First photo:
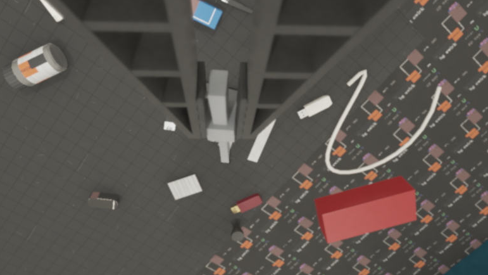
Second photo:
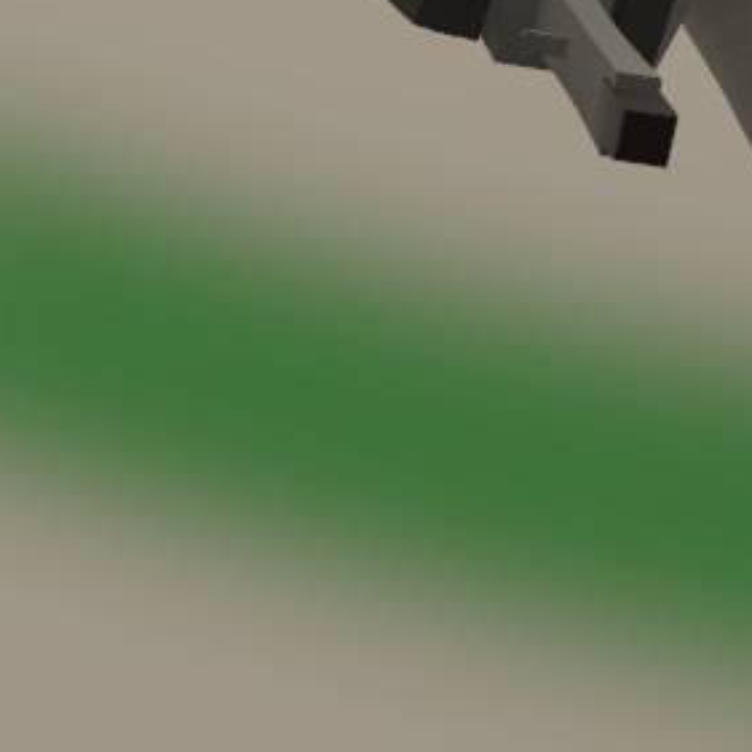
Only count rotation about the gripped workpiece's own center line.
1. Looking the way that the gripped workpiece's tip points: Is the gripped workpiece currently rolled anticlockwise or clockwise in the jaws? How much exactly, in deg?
clockwise, 5°
